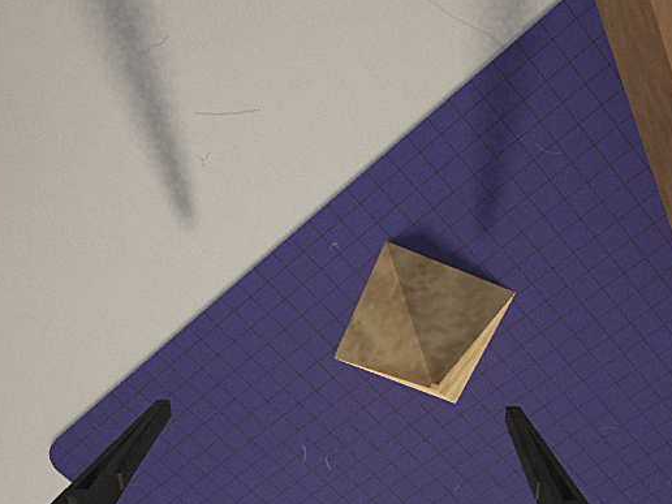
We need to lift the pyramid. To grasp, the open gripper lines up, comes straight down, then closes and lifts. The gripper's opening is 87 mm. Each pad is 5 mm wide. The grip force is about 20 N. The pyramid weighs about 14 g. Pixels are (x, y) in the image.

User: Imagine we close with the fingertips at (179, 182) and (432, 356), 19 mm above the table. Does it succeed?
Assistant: No
